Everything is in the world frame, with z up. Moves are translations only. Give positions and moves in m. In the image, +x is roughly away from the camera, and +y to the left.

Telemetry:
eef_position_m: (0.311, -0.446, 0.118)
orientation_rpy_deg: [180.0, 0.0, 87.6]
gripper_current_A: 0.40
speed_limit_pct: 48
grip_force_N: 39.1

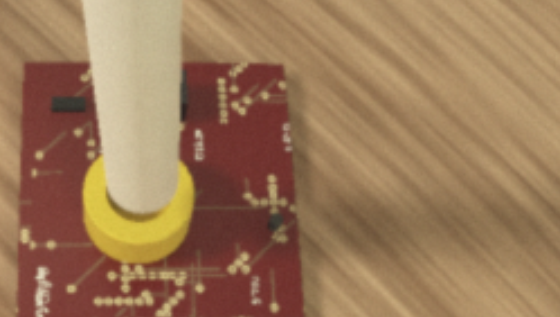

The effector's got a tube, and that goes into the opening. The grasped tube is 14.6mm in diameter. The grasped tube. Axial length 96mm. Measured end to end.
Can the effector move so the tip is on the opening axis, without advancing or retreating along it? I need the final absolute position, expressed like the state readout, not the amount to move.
(0.316, -0.446, 0.118)
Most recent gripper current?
0.40 A
